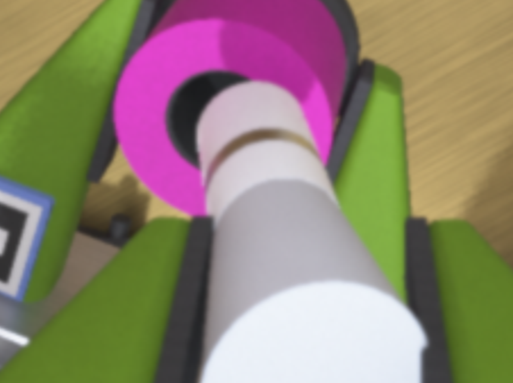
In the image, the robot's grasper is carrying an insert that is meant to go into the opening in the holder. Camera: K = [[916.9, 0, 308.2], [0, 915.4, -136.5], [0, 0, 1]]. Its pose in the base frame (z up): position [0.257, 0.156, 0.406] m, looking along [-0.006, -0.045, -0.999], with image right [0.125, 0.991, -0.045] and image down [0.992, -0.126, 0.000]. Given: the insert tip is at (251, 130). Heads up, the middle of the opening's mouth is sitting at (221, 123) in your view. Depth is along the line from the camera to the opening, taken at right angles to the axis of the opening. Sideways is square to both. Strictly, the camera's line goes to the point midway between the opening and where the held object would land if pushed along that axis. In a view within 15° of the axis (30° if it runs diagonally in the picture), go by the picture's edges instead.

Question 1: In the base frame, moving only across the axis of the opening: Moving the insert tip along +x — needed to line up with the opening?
Yes

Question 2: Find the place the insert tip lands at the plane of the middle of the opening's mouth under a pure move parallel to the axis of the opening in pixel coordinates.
(260, 107)

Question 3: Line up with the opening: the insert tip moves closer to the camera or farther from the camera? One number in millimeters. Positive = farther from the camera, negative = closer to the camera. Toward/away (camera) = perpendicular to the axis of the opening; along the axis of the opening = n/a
4

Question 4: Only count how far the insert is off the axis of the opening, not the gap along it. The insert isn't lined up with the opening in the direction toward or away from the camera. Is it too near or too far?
Too near

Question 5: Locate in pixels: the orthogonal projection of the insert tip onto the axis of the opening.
(210, 147)

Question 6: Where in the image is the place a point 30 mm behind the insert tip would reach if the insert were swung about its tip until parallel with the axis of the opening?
(176, 323)

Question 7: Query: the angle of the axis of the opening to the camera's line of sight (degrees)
31 degrees

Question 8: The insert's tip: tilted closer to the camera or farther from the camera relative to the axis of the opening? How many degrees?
Farther, 8 degrees

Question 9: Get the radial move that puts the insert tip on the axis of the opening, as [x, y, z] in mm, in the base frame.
[1.6, -4.8, -0.9]

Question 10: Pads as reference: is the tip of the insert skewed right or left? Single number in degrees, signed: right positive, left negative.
-12

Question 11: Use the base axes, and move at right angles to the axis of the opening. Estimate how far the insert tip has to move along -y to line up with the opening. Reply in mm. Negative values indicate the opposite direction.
5

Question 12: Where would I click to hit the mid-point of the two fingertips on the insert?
(309, 245)

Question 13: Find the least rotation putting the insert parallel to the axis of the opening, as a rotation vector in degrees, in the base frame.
[18, -2, -4]
